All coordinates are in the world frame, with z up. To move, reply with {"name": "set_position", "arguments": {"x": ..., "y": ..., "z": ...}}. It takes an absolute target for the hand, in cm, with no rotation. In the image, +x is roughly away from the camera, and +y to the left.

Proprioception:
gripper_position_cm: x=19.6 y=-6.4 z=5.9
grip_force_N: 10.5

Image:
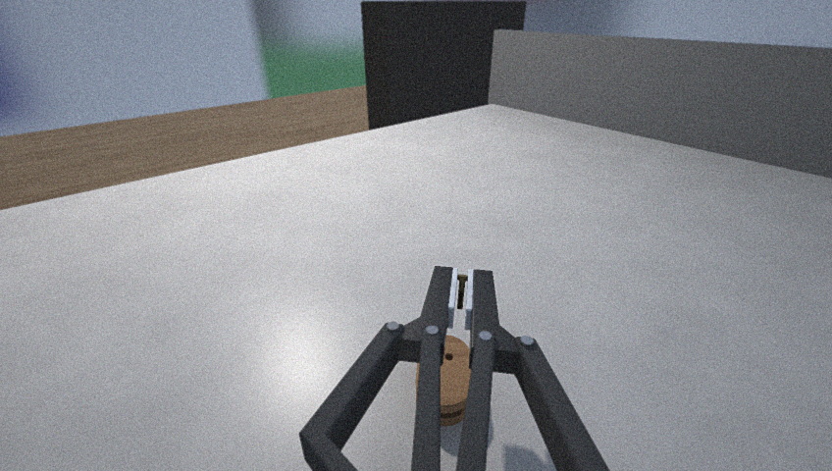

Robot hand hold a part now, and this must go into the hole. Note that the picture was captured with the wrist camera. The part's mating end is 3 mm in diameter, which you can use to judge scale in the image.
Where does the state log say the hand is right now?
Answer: x=19.6 y=-6.4 z=5.9
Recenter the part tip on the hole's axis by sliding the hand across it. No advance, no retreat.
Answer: {"name": "set_position", "arguments": {"x": 19.5, "y": -6.0, "z": 5.9}}
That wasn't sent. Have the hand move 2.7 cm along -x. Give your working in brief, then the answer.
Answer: Now at x=19.6 y=-6.4 z=5.9
Move by x=-2.7 y=0.0 z=0.0
x: 19.6 - 2.7 = 16.9
y: -6.4 + 0.0 = -6.4
z: 5.9 + 0.0 = 5.9
=> {"name": "set_position", "arguments": {"x": 16.9, "y": -6.4, "z": 5.9}}
